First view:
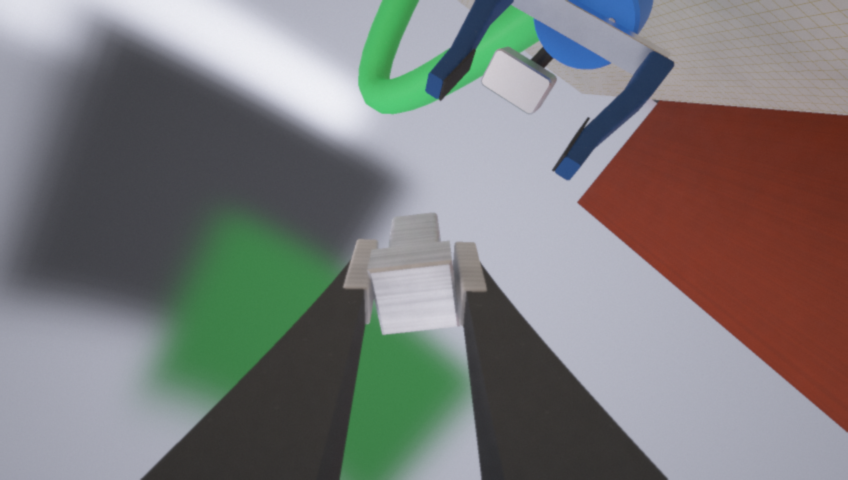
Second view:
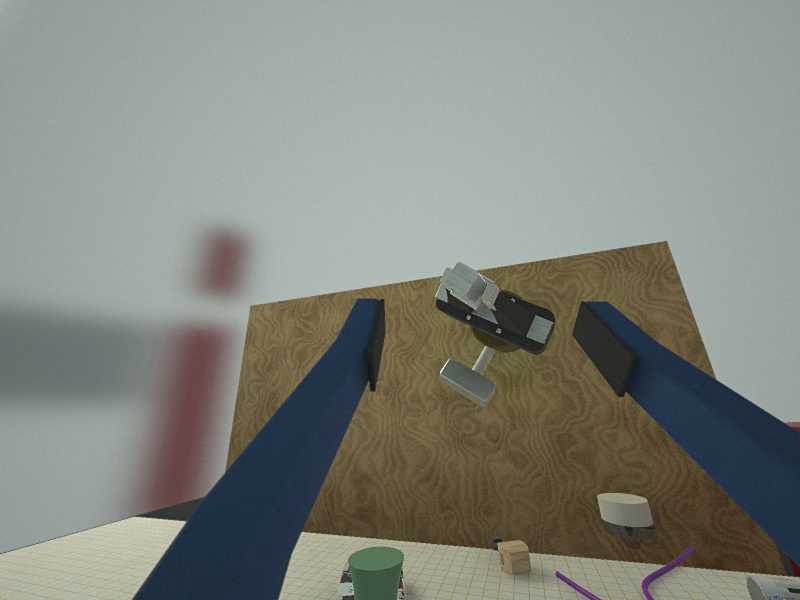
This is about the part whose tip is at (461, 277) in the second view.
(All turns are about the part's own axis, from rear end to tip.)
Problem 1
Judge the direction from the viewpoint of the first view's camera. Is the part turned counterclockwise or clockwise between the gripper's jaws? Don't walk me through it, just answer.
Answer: Counterclockwise
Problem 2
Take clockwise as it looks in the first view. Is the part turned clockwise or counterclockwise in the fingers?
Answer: Counterclockwise
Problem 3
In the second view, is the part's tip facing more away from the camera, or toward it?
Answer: Toward
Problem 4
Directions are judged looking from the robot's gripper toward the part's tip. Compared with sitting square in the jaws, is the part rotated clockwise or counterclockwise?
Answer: Counterclockwise
